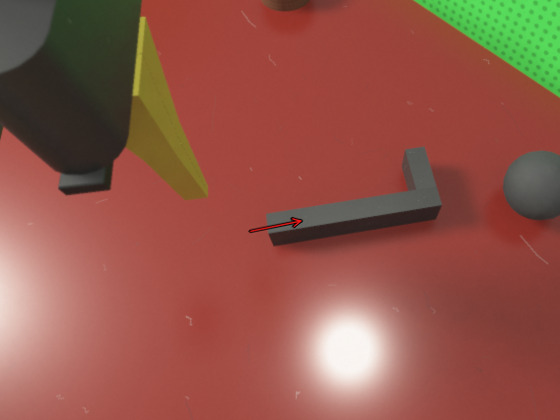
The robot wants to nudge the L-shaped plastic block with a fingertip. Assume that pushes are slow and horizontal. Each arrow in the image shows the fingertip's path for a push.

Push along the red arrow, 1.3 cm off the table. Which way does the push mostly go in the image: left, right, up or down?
right

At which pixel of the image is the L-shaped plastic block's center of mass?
(368, 207)

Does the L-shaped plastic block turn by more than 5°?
No
